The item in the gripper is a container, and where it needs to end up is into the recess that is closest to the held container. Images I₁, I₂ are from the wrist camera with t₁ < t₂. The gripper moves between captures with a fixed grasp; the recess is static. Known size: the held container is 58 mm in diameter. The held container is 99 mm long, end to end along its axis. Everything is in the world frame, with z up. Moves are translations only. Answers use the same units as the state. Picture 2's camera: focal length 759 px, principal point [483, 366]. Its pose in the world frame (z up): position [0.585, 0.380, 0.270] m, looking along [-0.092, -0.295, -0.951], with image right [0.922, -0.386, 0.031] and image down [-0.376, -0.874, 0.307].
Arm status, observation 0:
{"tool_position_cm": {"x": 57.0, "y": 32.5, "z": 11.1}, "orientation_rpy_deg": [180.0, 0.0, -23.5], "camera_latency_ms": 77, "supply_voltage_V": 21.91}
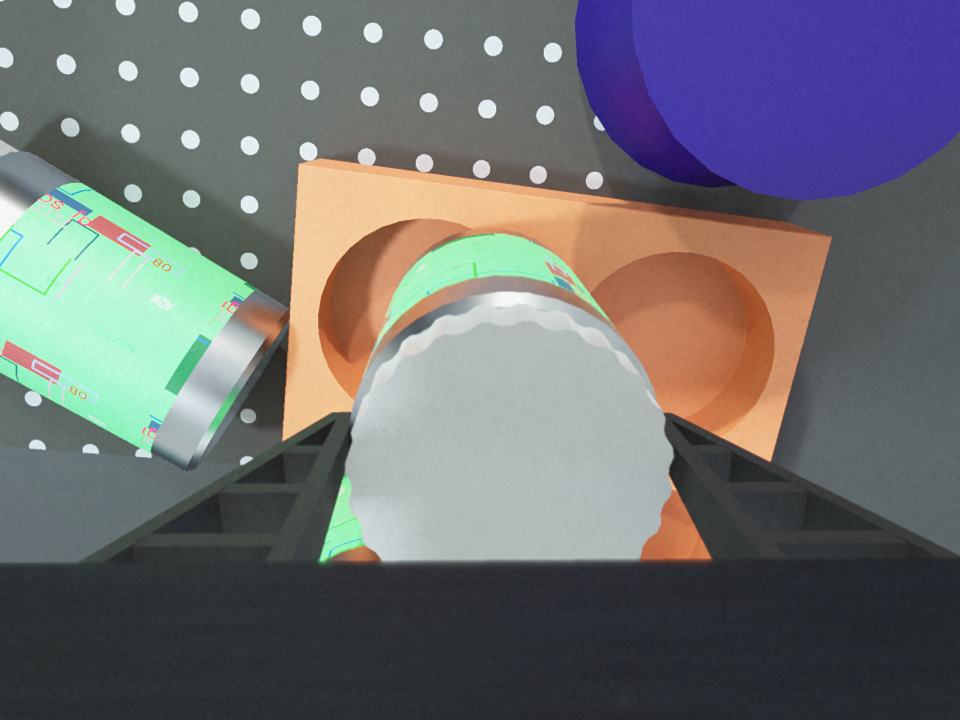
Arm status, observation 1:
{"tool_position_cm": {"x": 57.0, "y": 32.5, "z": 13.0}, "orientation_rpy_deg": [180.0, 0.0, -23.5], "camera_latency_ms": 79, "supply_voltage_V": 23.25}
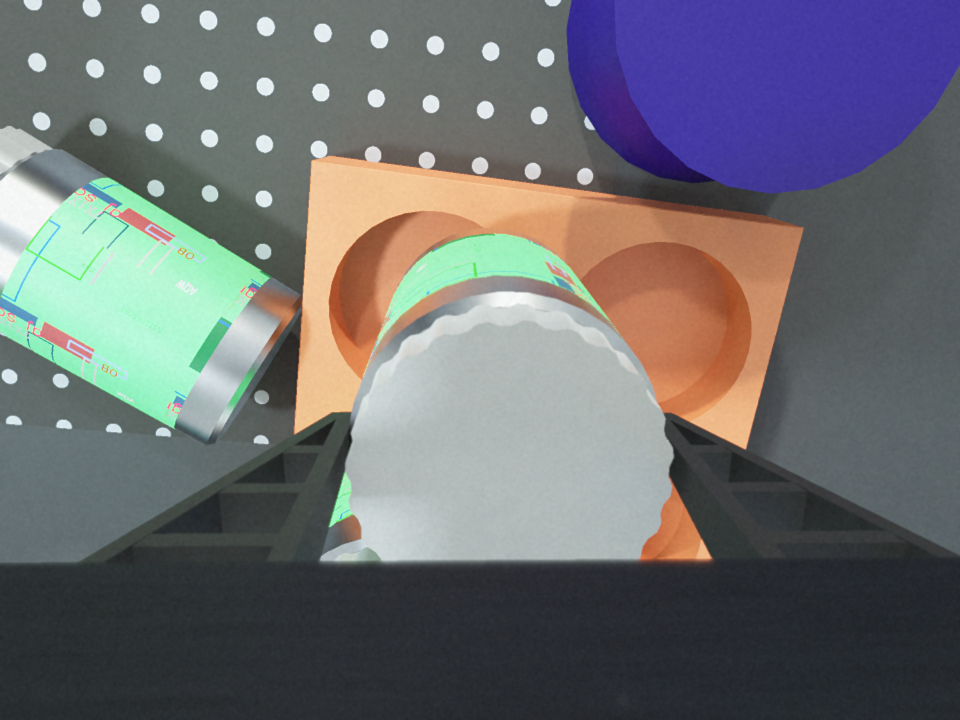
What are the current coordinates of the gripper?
{"x": 57.0, "y": 32.5, "z": 13.0}

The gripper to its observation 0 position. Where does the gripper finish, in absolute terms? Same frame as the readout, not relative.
{"x": 57.0, "y": 32.5, "z": 11.1}

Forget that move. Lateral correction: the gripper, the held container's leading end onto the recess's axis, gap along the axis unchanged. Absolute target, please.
{"x": 55.3, "y": 33.1, "z": 13.0}

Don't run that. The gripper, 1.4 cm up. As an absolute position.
{"x": 57.0, "y": 32.5, "z": 14.4}
